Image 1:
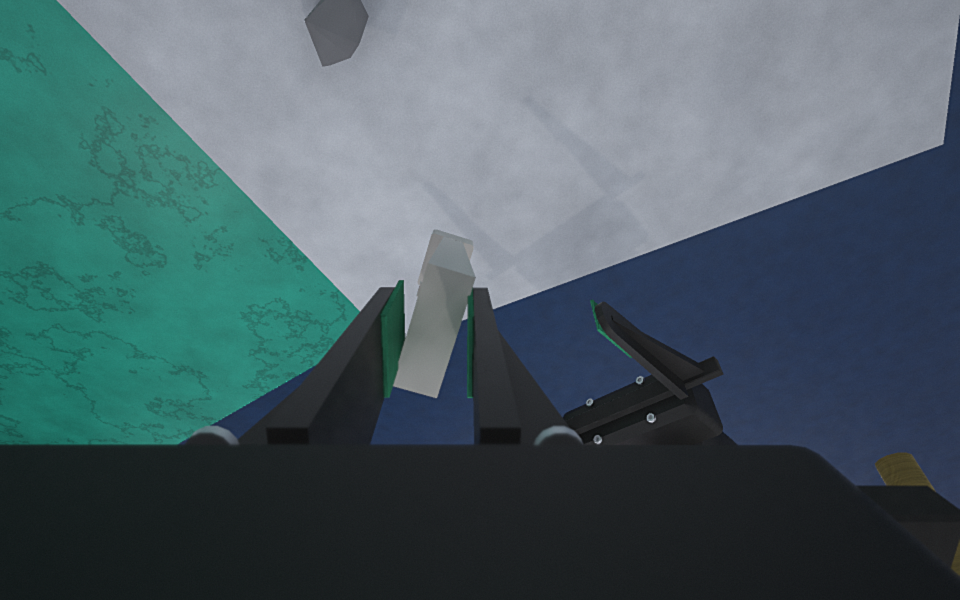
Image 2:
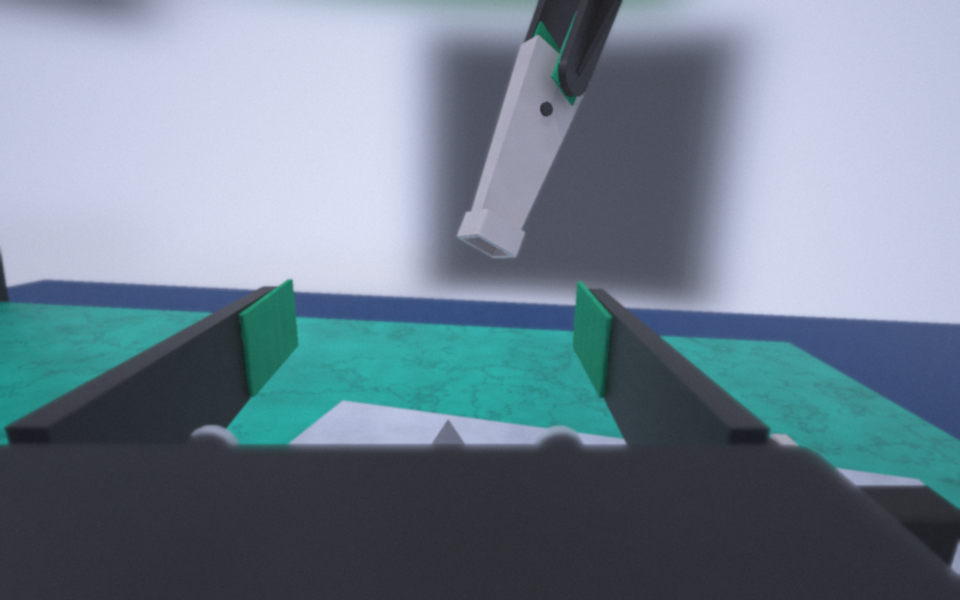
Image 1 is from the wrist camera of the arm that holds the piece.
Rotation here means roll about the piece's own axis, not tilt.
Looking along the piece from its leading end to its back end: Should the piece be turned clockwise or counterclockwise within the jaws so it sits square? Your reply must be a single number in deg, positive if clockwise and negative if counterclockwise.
17

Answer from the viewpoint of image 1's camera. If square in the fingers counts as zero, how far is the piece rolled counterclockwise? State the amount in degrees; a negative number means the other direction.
-17

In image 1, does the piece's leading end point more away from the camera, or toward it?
Away

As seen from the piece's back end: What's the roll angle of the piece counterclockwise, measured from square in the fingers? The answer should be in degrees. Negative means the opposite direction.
-17
